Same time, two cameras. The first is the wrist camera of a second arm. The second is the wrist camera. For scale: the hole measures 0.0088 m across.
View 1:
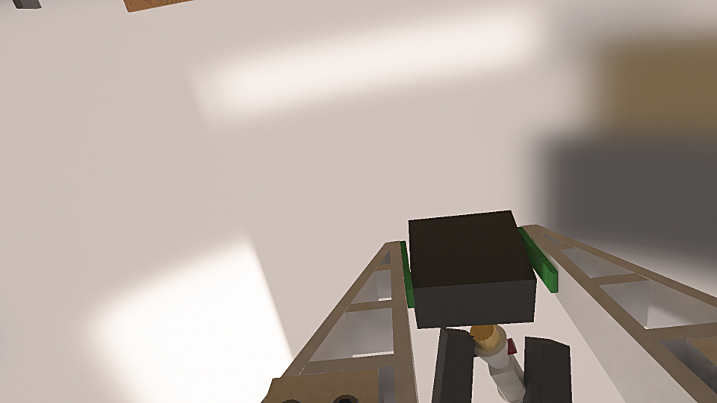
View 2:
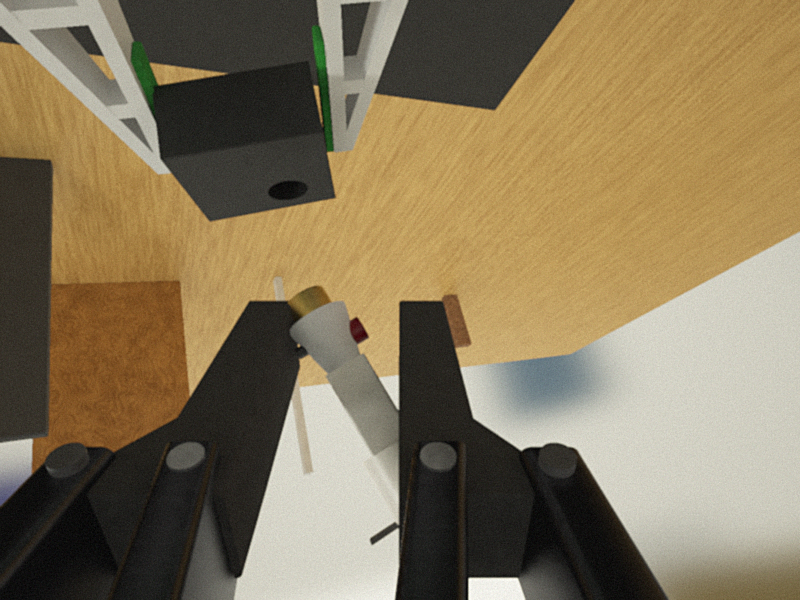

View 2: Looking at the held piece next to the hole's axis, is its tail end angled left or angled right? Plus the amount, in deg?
19.0 degrees right
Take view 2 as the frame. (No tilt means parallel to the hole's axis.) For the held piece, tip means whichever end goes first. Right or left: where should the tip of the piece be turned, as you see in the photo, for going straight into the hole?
right
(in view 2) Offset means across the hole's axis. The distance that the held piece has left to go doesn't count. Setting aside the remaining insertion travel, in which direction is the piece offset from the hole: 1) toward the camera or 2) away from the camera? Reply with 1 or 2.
1
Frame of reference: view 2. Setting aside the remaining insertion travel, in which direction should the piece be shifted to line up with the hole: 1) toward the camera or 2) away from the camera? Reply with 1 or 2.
2
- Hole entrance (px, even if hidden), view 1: [481, 271]
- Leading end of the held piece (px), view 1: [481, 330]
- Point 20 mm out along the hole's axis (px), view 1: [482, 315]
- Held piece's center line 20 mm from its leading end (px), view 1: [501, 363]
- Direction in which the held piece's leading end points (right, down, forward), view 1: [-0.49, -0.73, -0.47]
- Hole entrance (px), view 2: [288, 190]
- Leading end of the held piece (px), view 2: [304, 296]
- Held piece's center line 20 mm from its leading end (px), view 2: [353, 379]
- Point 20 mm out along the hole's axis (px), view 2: [303, 274]
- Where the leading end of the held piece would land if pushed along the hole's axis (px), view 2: [284, 187]
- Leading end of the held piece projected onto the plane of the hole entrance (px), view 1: [480, 275]
